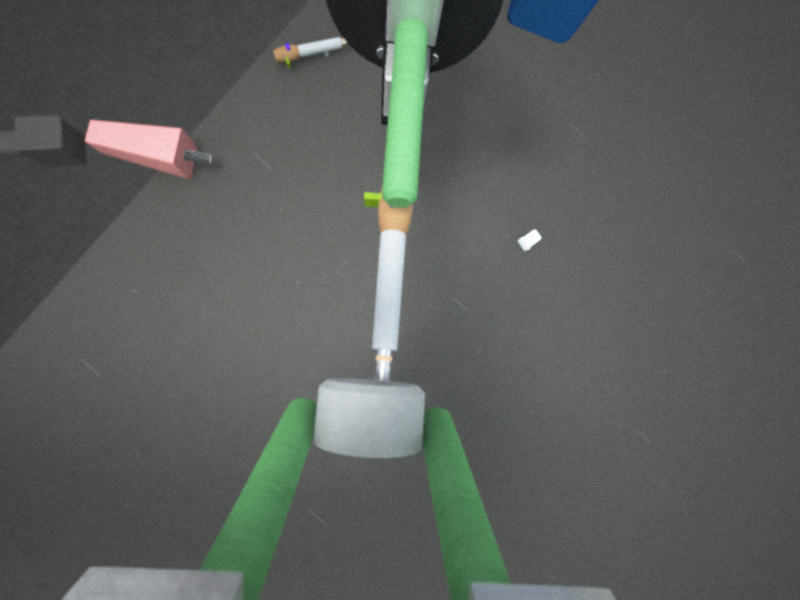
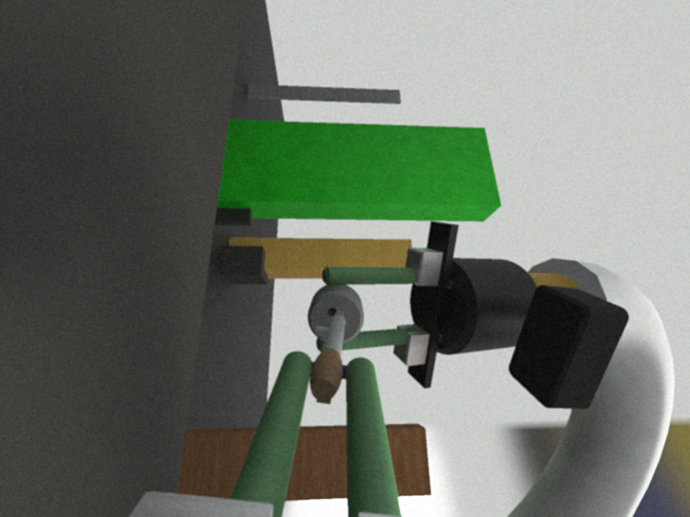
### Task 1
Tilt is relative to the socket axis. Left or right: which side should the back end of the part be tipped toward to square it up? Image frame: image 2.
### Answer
Right
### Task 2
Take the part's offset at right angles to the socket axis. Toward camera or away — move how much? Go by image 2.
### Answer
1 mm toward the camera.
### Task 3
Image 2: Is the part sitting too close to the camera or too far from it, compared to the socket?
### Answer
Too far
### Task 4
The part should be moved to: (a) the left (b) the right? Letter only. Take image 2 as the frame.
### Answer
a
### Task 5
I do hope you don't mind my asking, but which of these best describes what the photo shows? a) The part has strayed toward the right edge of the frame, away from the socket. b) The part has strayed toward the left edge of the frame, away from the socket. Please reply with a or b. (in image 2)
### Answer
a
